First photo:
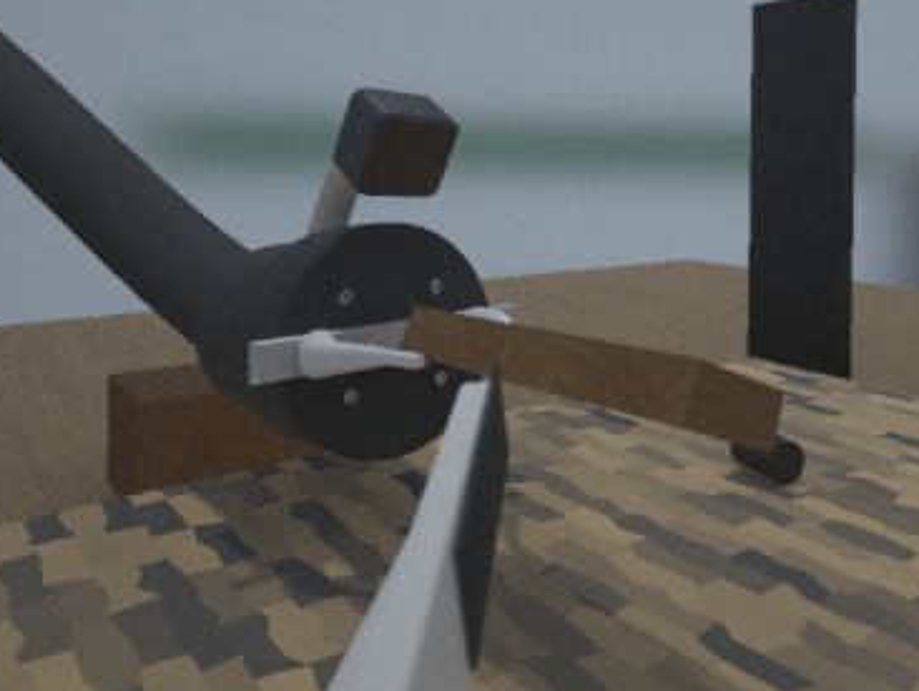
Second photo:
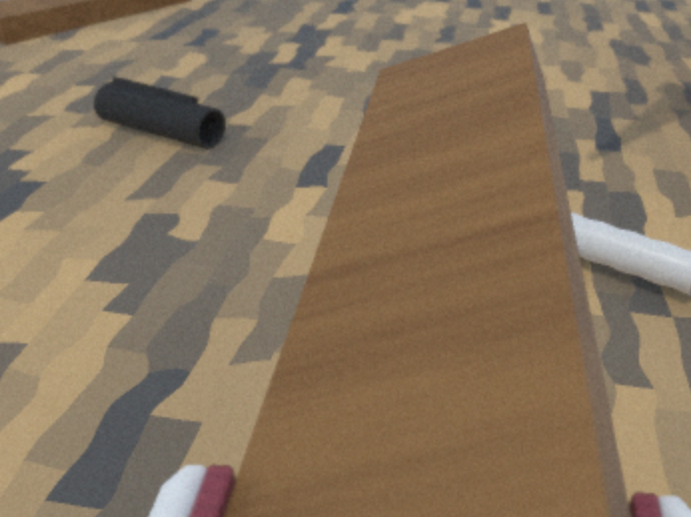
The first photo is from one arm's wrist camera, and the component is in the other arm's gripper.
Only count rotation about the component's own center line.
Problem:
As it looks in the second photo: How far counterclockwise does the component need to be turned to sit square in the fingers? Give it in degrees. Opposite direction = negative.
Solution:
-23

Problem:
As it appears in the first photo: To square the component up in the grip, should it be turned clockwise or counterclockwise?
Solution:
Counterclockwise

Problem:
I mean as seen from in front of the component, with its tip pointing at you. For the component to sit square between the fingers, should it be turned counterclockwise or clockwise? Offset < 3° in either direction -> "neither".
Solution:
Counterclockwise

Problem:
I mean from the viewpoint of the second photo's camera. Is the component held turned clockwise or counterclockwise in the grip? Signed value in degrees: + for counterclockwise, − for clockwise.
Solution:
23
